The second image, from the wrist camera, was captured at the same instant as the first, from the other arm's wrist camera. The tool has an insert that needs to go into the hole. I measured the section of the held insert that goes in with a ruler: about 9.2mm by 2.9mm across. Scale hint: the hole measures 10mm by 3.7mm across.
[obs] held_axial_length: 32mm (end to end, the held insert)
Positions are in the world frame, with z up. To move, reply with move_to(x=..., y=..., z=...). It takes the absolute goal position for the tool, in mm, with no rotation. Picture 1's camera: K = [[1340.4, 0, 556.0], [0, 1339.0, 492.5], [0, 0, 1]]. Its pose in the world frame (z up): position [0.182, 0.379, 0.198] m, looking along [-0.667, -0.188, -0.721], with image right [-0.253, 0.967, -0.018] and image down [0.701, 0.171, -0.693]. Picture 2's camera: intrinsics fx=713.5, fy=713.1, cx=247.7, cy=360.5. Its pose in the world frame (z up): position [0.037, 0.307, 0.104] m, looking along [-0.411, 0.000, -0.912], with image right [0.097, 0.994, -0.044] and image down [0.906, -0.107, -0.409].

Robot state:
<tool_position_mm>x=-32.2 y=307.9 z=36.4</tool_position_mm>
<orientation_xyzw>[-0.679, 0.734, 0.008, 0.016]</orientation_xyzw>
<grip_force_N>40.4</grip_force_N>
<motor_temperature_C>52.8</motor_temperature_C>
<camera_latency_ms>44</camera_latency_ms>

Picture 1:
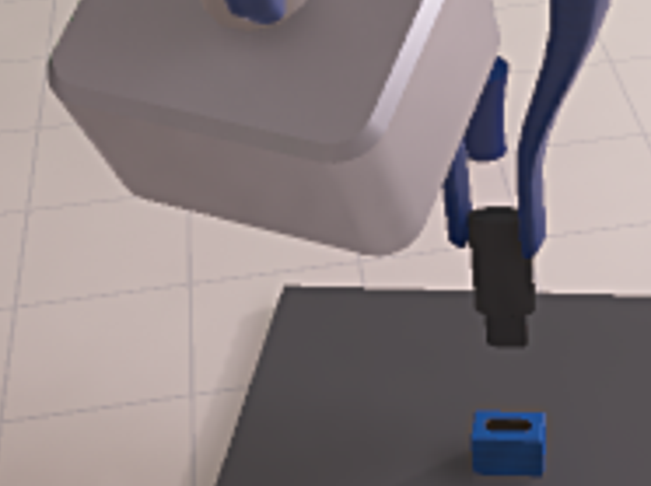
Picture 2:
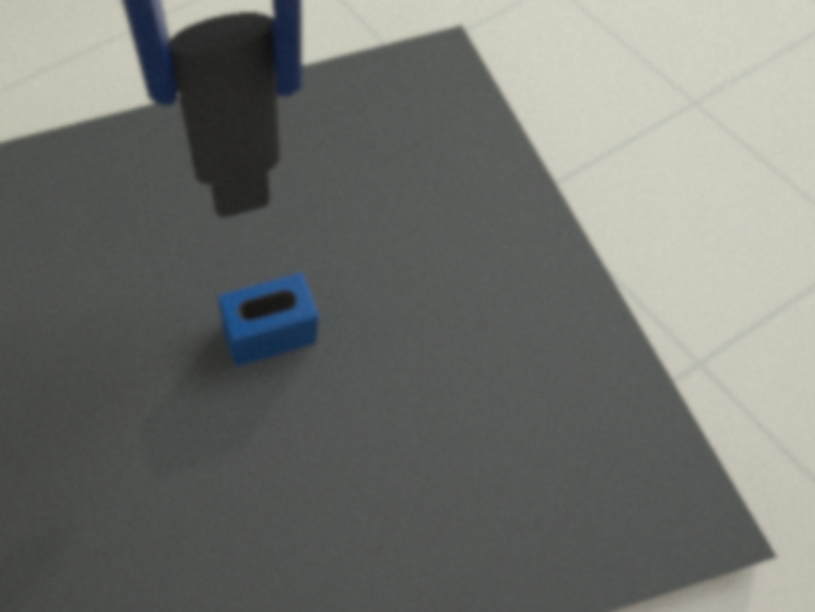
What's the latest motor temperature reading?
52.8 C

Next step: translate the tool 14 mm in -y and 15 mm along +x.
move_to(x=-17.2, y=293.9, z=36.4)

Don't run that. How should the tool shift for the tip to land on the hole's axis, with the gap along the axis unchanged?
move_to(x=-21.5, y=310.4, z=36.4)
